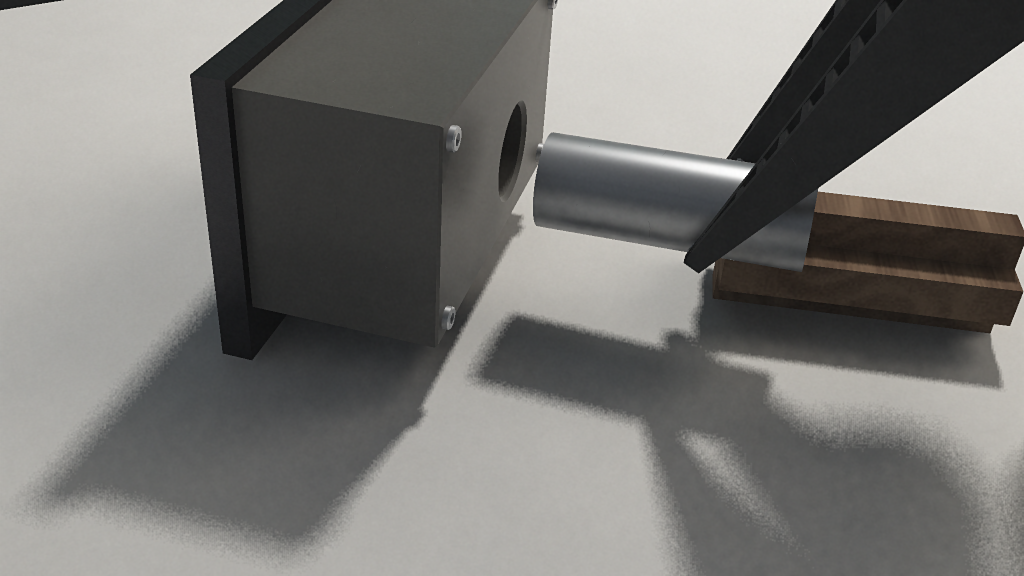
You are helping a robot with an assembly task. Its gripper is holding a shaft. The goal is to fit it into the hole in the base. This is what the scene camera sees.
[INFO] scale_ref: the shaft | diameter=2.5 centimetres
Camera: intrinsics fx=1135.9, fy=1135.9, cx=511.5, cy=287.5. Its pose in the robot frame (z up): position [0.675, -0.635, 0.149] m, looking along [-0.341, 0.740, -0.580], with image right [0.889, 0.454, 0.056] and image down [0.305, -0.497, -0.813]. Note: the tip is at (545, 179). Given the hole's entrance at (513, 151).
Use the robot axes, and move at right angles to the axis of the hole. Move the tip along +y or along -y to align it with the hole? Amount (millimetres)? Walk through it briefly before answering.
Move down in the image ≈ -5.7 mm, along [0.10, -0.49, -0.87]
Move farther from the camera ≈ 10.6 mm, along [-0.17, 0.85, -0.50]
y: -5.7 × -0.49 + 10.6 × 0.85 = 11.8 mm
Answer: +y, 11.8 mm
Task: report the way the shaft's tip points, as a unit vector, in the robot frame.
[-0.98, -0.19, -0.03]
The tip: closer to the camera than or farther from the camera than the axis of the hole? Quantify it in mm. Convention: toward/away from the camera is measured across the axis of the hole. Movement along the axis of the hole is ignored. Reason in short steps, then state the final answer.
Tip at (545, 179), hole at (513, 151)
Gap along the axis ≈ 12.3 mm
Pushed straight in, it lands at (500, 170)
Its miss has a component of 8.6 px closer to the camera
Scale that way ≈ 0.81 px/mm
Offset = 8.6 / 0.81 = 10.6 mm
Answer: closer, 10.6 mm
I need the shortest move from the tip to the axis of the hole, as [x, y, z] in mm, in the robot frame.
[-2.3, 11.8, -0.4]
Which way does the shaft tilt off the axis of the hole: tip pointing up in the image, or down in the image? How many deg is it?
down, 1 degree
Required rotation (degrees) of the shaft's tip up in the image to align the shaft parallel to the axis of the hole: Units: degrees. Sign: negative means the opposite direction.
+1
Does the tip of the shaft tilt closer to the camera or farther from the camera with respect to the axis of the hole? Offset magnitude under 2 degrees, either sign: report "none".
none
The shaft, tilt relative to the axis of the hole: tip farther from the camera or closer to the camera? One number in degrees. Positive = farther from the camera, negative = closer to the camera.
+1
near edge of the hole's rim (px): (502, 149)
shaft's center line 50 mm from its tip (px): (736, 210)
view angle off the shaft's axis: 78 degrees
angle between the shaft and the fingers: 59 degrees
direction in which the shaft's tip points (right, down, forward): [-0.96, -0.18, 0.22]
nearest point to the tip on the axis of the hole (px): (556, 159)
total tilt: 2 degrees
